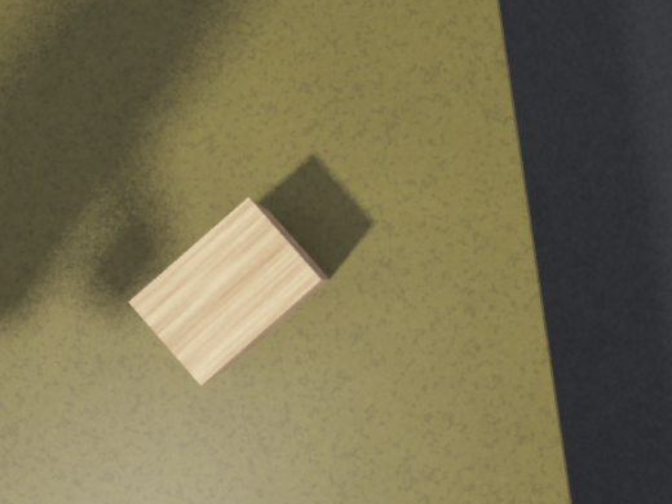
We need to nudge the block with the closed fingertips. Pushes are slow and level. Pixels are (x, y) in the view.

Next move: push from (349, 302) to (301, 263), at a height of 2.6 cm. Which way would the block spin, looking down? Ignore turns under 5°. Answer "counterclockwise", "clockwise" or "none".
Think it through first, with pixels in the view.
In the view, it goes mostly left.
The center of mass is at (238, 289).
The push's line passes above the center of mass.
Pushing left, above the center of mass, turns it counterclockwise.
Answer: counterclockwise
